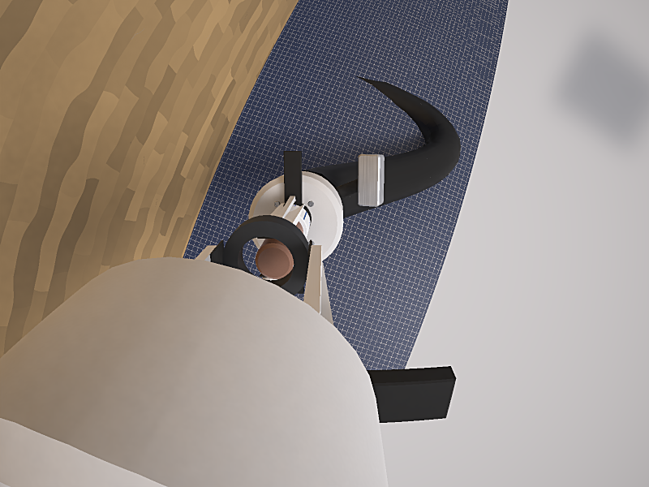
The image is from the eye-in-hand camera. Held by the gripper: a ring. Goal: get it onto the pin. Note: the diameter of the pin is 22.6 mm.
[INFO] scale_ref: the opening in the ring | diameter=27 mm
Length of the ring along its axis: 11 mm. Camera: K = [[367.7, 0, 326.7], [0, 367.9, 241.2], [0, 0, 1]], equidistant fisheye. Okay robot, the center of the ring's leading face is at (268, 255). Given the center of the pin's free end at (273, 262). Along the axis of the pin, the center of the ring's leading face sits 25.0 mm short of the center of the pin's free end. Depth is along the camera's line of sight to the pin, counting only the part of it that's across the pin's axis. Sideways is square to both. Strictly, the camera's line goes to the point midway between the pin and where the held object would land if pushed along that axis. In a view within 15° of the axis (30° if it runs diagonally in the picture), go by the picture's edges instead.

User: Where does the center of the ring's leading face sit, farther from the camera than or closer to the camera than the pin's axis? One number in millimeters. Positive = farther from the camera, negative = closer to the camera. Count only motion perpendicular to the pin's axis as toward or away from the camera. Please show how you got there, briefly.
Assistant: Leading end at (268, 255), pin at (273, 262)
Gap along the axis ≈ 25.0 mm
Pushed straight on, it lands at (277, 239)
Its miss has a component of 22.8 px closer to the camera
Scale that way ≈ 1.62 px/mm
Offset = 22.8 / 1.62 = 14.1 mm
Answer: -14.1
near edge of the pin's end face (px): (280, 249)
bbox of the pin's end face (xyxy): [257, 247, 289, 277]
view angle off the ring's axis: 23 degrees
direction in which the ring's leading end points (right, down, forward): [0.01, -0.33, 0.94]
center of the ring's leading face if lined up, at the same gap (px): (265, 281)
